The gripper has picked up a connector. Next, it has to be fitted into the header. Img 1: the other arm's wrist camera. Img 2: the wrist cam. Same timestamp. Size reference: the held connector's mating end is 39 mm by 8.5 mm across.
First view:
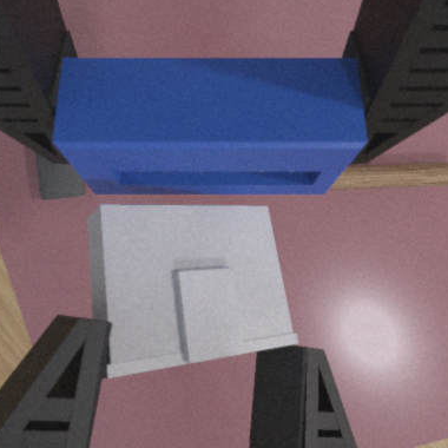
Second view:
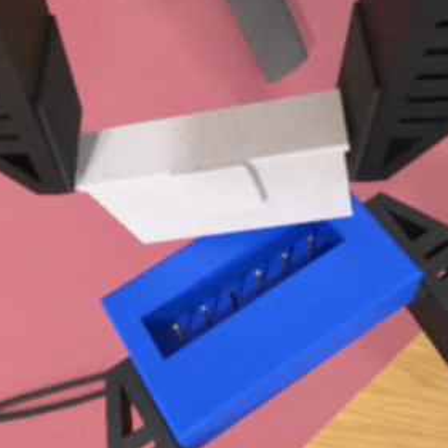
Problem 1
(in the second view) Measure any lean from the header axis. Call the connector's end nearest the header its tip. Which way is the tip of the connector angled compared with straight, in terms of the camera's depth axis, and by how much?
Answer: Away from the camera, 4.1°

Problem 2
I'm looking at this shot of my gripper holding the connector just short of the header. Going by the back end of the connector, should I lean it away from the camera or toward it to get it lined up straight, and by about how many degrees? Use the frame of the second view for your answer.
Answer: Away from the camera, 4.1°

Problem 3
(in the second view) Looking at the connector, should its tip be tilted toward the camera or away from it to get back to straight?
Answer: toward

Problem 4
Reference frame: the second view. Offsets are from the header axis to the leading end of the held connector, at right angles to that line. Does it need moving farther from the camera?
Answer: No.

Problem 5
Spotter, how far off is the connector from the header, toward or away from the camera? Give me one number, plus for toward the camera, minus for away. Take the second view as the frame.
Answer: -12.1 mm

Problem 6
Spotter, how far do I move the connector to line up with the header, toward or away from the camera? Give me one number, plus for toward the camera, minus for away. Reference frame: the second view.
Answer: +12.1 mm

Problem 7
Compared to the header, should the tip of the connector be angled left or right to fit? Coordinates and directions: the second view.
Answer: Left.

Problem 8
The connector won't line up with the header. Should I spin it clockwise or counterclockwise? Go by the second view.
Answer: Spin it 29.9° counterclockwise.

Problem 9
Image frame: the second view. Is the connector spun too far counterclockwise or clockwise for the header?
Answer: Clockwise

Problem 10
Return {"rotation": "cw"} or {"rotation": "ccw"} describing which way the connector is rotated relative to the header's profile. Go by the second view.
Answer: {"rotation": "cw"}

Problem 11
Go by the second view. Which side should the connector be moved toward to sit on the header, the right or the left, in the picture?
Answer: left

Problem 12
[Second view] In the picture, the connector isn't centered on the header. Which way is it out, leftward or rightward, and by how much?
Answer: Rightward, 2.4 mm
